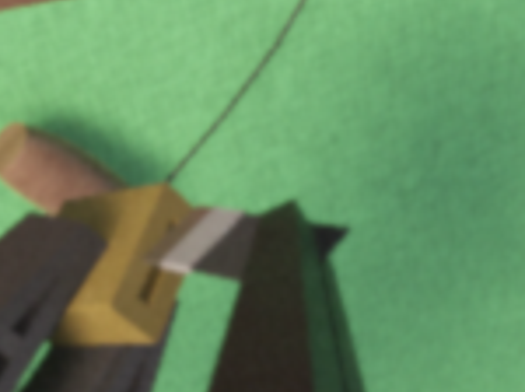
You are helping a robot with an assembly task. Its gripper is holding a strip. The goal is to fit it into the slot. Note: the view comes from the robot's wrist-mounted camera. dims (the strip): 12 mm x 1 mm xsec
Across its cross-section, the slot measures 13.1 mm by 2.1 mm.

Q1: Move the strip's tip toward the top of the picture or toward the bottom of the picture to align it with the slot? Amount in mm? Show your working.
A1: Tip at (171, 233), slot at (161, 260)
Gap along the axis ≈ 1.4 mm
Pushed straight in, it lands at (165, 233)
Its miss has a component of 26.5 px toward the top of the picture
Scale that way ≈ 7.0 px/mm
Offset = 26.5 / 7.0 = 3.8 mm
Answer: 3.8 mm down

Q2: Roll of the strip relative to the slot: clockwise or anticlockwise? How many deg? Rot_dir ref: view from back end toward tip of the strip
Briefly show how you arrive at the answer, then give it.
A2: Across its tip, its midline runs from (143, 260) to (198, 206)
Matched to the slot, that would run from (150, 268) to (192, 198)
So it's rolled about 16° clockwise
Answer: 16° clockwise

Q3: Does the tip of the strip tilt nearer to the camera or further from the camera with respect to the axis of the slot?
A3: Further

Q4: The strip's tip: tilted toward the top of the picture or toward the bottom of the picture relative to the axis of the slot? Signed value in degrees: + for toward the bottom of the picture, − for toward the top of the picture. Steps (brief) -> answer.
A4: Tip at (171, 233)
20 mm back along its center line: (270, 250)
If it were straight, that would be at (279, 219)
The difference has a component of 29.7 px toward the bottom of the picture
At about 7.74 px/mm, that's 29.7 / 7.74 = 3.8 mm
Its back end leans asin(3.8 / 20) = 11° that way, so its tip points toward the top of the picture
Answer: -11

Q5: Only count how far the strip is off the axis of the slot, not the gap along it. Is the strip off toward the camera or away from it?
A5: away

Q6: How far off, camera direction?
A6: 1.3 mm too far from the camera.
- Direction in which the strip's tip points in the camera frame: [-0.72, -0.08, 0.68]
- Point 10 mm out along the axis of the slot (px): (212, 255)
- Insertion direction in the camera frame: [-0.78, 0.11, 0.61]
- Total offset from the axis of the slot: 4.0 mm
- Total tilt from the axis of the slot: 12°
